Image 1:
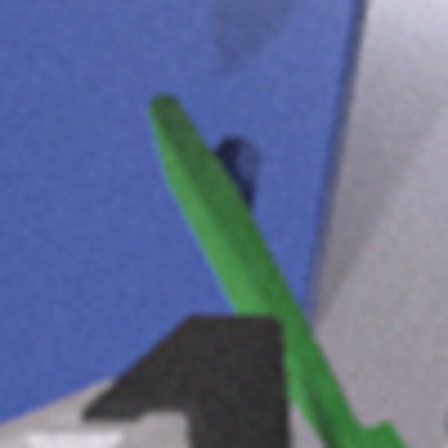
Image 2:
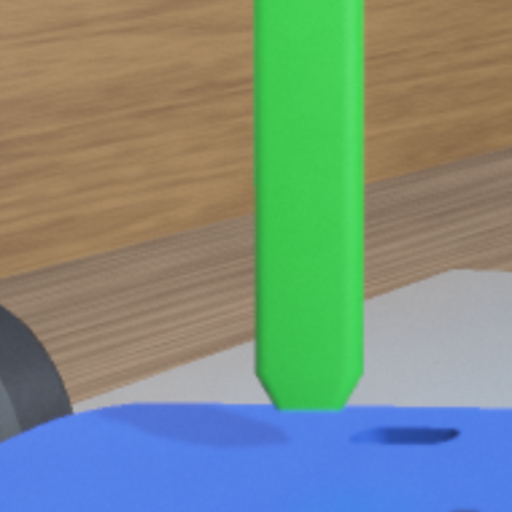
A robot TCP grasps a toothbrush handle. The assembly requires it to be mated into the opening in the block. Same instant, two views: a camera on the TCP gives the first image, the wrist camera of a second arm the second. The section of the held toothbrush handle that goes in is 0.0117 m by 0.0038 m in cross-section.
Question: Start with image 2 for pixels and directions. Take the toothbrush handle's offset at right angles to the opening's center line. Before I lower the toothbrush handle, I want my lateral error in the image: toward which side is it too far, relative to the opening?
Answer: The left.
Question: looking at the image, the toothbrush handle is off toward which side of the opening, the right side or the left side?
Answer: the left side
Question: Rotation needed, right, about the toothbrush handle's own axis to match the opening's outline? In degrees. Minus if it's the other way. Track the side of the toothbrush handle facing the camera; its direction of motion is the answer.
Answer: -22.1
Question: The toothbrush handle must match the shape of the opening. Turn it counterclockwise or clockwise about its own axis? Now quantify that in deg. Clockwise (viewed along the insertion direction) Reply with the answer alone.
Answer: Clockwise, 22.1°
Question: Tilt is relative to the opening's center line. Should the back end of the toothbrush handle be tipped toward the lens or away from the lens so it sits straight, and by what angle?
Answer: Toward the lens, 13.0°
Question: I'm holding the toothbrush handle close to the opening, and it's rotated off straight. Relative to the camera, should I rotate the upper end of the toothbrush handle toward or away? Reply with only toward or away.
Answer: toward
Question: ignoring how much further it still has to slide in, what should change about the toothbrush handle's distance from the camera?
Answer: make it farther
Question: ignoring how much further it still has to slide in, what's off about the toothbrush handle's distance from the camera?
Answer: it's too close
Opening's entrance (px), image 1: (232, 191)
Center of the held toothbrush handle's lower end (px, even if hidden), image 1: (168, 134)
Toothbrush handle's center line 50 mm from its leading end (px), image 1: (246, 268)
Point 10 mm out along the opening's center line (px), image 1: (221, 210)
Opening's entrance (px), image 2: (404, 435)
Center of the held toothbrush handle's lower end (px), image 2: (309, 410)
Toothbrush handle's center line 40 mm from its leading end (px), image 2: (308, 33)
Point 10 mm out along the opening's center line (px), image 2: (389, 347)
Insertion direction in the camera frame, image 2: [0.13, 0.95, 0.27]
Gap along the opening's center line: 5 mm
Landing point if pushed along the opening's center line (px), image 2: (318, 457)
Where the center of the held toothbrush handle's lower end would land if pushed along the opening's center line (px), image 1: (175, 126)
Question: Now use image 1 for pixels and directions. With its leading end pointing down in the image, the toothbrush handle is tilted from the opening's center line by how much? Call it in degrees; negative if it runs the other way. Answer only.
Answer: -4.1
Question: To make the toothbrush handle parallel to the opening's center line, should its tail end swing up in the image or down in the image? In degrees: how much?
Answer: Up, 4.1°
